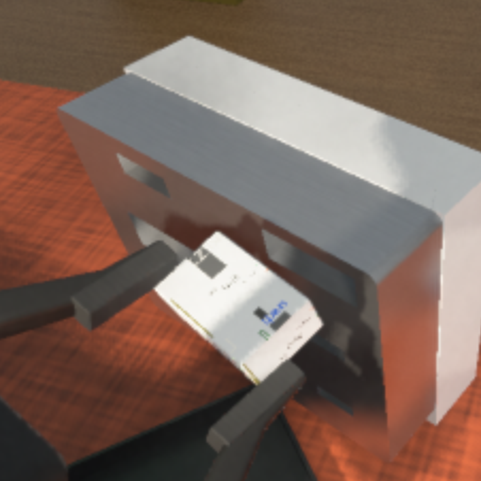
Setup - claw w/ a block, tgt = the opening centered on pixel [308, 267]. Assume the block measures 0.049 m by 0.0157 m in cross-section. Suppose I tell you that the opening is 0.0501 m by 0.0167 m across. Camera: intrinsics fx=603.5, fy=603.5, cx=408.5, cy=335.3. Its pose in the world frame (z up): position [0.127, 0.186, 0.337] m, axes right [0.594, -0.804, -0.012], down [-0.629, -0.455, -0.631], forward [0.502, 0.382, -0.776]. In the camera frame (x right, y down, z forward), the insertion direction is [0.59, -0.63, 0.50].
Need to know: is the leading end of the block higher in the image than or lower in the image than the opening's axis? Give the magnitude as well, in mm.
6.7 mm higher
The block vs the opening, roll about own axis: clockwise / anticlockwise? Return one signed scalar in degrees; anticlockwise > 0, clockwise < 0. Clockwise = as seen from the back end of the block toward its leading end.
+1
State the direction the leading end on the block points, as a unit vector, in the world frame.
[0.97, -0.11, 0.22]
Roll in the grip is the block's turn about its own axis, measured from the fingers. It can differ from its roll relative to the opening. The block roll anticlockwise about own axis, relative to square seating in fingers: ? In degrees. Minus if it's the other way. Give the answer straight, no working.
+26
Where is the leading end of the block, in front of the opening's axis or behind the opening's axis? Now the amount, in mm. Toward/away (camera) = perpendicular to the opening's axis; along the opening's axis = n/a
25.1 mm in front
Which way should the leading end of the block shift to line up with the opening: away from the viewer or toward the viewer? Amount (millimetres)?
25.1 mm away
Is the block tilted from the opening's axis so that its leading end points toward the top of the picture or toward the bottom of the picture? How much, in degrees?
3° up
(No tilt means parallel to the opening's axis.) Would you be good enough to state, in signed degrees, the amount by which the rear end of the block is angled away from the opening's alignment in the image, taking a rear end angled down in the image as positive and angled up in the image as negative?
+3°
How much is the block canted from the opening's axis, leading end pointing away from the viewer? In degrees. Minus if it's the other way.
-14
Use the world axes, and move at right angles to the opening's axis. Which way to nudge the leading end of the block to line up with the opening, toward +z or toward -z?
-z
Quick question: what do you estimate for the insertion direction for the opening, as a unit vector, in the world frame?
[1.00, 0.00, 0.00]
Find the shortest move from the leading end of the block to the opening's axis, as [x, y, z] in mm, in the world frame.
[0.0, 10.9, -23.6]
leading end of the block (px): [270, 276]
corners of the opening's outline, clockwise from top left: [261, 228], [354, 279], [357, 308], [269, 258]
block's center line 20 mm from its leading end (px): [227, 316]
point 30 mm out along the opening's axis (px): [255, 312]
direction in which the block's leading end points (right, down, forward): [0.66, -0.70, 0.27]
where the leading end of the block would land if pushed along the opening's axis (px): [321, 234]
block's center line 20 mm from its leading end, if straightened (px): [227, 311]
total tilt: 14°
